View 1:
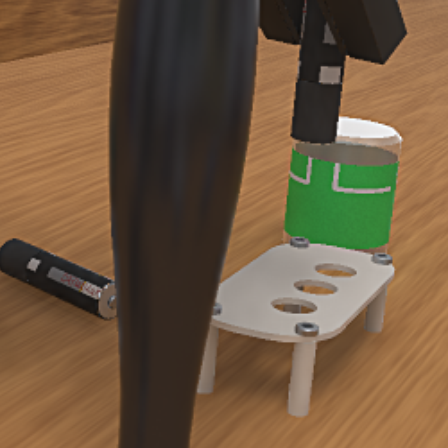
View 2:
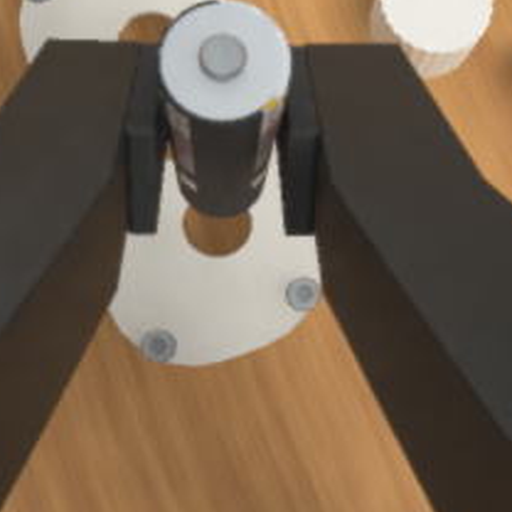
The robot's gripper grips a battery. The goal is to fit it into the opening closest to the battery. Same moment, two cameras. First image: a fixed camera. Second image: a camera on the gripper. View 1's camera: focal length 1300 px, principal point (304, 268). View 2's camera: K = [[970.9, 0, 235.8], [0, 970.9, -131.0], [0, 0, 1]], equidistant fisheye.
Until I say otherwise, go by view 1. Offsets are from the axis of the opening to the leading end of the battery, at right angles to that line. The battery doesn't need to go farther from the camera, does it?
Yes, it does.

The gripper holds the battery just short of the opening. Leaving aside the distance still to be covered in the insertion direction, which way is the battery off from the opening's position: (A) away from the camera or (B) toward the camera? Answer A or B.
B

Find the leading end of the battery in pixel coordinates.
(313, 139)

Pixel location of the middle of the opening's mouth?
(294, 305)

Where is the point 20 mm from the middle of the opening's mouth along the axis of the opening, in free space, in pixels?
(303, 225)

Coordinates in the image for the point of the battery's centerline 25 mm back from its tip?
(325, 29)

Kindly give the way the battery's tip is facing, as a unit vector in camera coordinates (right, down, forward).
[-0.11, 0.95, 0.30]

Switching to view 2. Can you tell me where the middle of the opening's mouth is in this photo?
(217, 223)

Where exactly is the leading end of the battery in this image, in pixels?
(221, 176)

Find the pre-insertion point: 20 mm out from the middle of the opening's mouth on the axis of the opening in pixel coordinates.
(217, 201)

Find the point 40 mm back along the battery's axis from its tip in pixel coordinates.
(222, 76)

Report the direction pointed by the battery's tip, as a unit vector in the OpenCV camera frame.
[-0.02, 0.50, 0.87]

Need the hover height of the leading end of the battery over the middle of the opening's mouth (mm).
41 mm

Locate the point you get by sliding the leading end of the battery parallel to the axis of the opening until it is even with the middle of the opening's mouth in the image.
(220, 226)

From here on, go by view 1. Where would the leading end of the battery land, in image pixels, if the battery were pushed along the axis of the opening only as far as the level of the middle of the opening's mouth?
(294, 306)

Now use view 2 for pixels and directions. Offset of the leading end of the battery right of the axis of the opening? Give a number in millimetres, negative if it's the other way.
+1
